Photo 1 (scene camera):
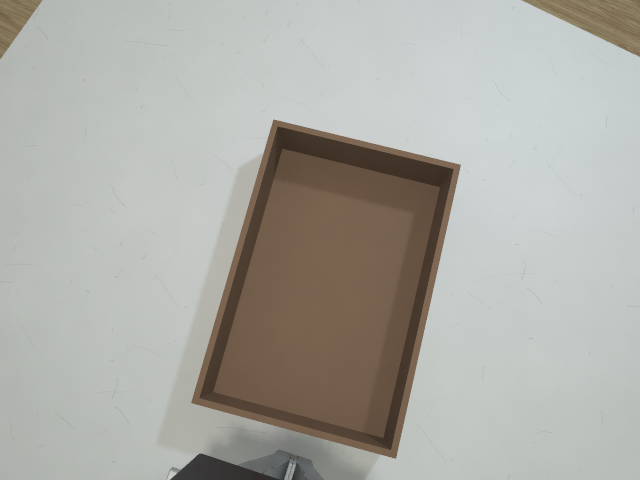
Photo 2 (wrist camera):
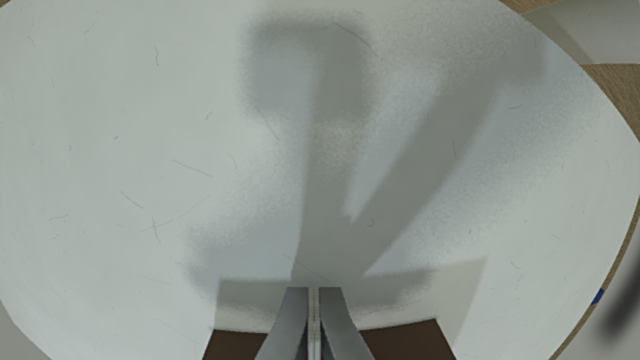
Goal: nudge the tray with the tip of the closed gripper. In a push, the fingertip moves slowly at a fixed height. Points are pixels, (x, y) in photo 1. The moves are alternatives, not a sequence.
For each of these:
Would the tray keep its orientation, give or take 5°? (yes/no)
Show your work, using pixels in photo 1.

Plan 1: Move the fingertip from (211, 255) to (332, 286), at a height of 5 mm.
Center of mass: (330, 284)
The line of the push goes through the center of mass.
That leaves almost no lever to turn it.
Answer: yes

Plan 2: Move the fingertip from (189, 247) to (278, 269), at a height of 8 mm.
Center of mass: (330, 284)
Looking along the push, its line passes 1 mm left of the center of mass.
That leaves almost no lever to turn it.
Answer: yes

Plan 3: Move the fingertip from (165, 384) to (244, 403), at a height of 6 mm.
Center of mass: (330, 284)
Looking along the push, its line passes 91 mm right of the center of mass.
Pushing on the right turns it counterclockwise.
Answer: no

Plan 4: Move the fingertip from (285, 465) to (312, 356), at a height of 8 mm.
Center of mass: (330, 284)
The line of the push goes through the center of mass.
That leaves almost no lever to turn it.
Answer: yes

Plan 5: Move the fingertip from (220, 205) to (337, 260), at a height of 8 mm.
Center of mass: (330, 284)
Looking along the push, its line passes 18 mm left of the center of mass.
Pushing on the left turns it clockwise.
Answer: no

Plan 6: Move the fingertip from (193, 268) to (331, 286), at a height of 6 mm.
Center of mass: (330, 284)
The line of the push goes through the center of mass.
That leaves almost no lever to turn it.
Answer: yes
